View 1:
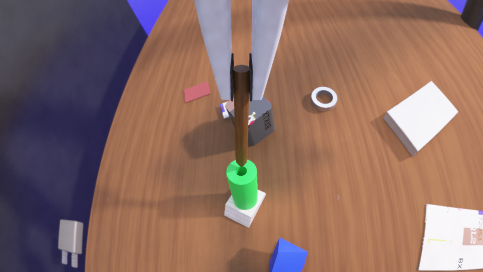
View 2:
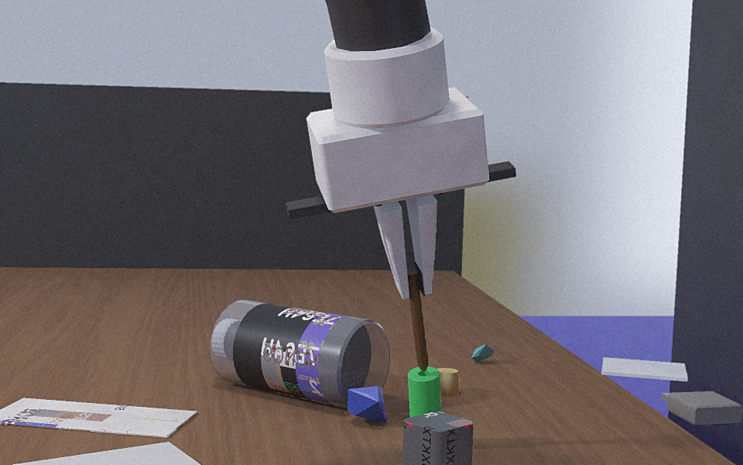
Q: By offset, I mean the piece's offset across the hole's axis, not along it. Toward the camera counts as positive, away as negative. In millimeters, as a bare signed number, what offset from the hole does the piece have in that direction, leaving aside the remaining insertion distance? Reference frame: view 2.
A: 2

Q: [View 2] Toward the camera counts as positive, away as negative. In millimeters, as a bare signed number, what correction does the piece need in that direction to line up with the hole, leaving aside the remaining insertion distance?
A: -2

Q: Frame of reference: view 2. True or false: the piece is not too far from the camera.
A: True

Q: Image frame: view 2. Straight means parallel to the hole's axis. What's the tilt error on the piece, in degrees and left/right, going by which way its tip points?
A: 4° right

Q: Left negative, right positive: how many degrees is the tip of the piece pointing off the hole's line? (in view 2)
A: 4°

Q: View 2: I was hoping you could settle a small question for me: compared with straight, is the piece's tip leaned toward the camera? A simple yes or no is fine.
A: No
